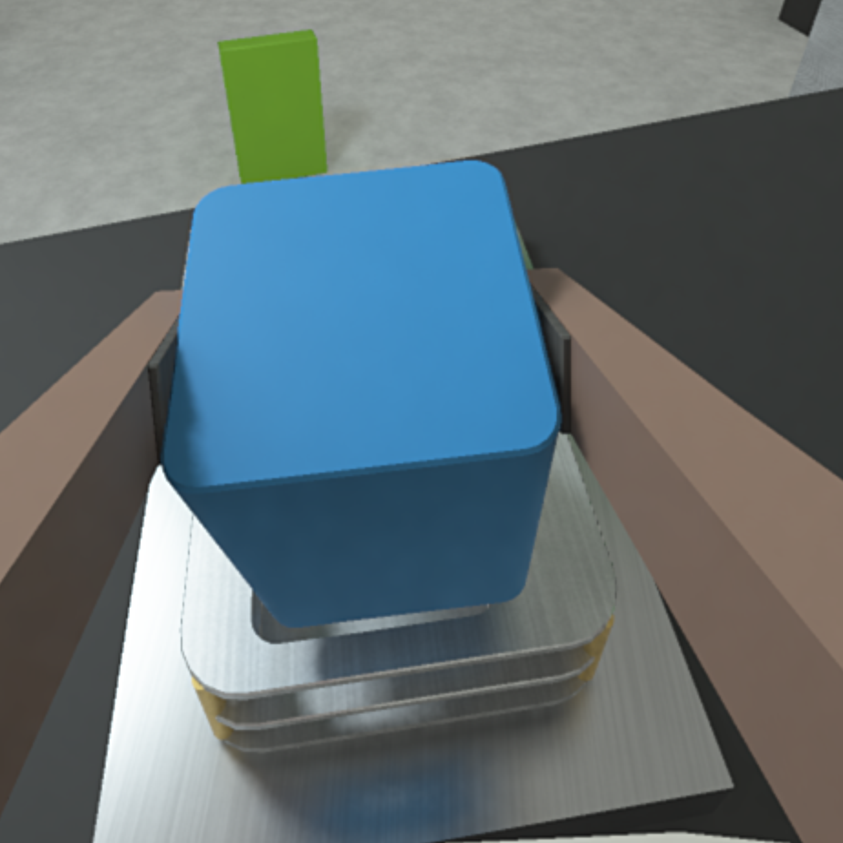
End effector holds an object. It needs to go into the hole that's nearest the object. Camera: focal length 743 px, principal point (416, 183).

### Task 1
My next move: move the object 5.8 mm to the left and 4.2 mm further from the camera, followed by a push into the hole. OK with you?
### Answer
No. Tilt the object's rear end 4.1 degrees to the right and 10.8 degrees further from the camera, pivoting on its leading end. Turn it 2.6 degrees anticlockwise, as seen from its rear end. Then make that move, and slide it straight in.
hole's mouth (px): (367, 509)
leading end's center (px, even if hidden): (391, 482)
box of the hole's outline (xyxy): [249, 404, 502, 648]
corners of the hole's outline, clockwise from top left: (257, 427), (457, 404), (502, 611), (249, 648)
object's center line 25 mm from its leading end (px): (382, 436)
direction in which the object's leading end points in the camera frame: [0.05, 0.67, 0.74]
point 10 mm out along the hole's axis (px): (366, 487)
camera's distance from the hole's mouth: 20.1 cm
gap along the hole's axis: 17.9 mm
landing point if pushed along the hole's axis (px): (392, 524)
